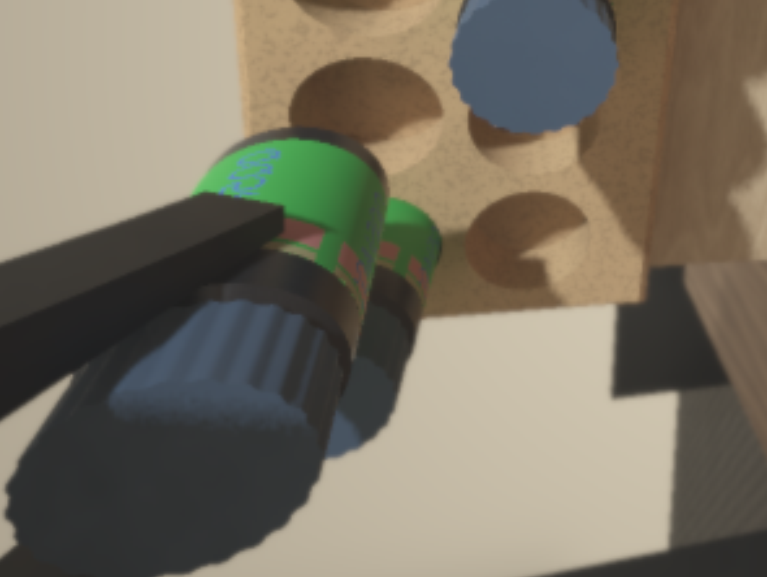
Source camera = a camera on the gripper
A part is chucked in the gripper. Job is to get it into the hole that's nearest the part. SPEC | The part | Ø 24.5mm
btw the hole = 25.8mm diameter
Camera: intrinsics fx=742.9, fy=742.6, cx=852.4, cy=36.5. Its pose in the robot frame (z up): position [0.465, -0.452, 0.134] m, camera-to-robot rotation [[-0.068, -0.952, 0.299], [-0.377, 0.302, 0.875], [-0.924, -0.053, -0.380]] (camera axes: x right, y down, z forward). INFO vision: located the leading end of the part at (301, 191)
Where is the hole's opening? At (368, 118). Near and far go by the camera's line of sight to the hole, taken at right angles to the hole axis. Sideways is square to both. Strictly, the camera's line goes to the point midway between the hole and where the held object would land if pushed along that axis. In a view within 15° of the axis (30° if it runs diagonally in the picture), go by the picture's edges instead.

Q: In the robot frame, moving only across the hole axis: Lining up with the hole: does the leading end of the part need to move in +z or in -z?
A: -z
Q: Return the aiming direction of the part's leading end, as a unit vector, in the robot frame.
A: [0.58, 0.81, 0.08]
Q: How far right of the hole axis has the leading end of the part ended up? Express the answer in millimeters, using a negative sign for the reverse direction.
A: -3.7
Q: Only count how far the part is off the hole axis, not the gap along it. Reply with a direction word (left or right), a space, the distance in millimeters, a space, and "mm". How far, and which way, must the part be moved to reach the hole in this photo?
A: right 3.7 mm
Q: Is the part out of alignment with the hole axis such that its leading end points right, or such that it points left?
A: left
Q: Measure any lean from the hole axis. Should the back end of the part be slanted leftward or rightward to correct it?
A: It should be slanted leftward.
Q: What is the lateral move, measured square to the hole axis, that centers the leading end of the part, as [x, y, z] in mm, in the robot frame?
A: [-0.6, 0.4, -3.7]
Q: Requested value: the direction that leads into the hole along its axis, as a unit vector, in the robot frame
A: [0.62, 0.79, 0.00]
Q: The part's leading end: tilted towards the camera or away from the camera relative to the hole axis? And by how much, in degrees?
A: 4° away
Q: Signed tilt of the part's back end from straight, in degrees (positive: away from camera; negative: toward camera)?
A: -4°
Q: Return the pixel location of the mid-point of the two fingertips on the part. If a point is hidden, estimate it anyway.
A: (255, 305)
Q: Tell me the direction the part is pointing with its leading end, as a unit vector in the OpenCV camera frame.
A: [-0.42, -0.31, 0.85]
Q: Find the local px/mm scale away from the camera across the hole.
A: 4.8
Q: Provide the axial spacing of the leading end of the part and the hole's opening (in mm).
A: 27.5
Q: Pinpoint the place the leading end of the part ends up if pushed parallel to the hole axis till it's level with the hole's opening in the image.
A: (346, 115)
